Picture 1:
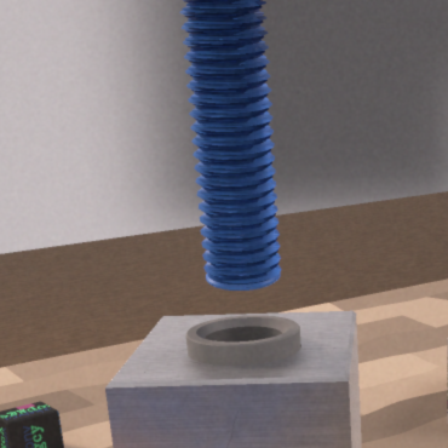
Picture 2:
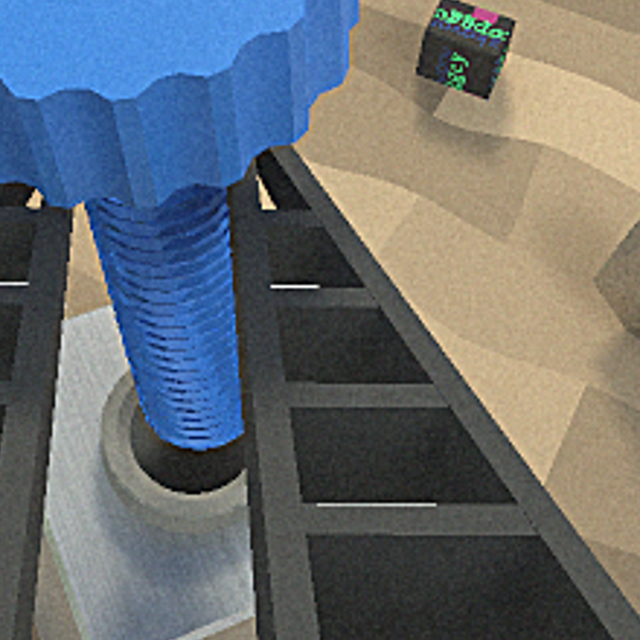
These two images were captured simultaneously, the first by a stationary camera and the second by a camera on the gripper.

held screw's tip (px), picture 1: [243, 278]
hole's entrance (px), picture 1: [243, 329]
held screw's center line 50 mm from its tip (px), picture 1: [228, 75]
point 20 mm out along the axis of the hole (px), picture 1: [236, 253]
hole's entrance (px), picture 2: [192, 427]
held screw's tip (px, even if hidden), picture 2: [201, 389]
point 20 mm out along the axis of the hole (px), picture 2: [196, 363]
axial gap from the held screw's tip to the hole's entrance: 13.4 mm
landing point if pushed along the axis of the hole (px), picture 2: [198, 431]
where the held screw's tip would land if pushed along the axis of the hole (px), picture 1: [247, 328]
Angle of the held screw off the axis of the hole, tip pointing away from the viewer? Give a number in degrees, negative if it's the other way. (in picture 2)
5
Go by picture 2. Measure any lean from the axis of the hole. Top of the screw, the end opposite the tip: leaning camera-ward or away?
Camera-ward
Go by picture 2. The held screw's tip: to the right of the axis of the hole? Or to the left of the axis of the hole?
right
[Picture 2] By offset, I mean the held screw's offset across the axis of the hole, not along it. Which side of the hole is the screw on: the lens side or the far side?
the lens side
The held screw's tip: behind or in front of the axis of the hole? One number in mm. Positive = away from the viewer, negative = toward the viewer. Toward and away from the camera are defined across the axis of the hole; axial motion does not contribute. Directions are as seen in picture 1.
0.5
